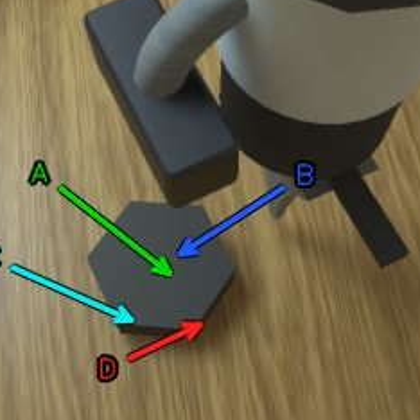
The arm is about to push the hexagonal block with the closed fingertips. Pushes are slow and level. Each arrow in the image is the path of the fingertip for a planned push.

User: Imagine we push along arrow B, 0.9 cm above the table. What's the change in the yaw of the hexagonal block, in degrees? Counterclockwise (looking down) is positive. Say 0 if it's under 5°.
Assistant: 0
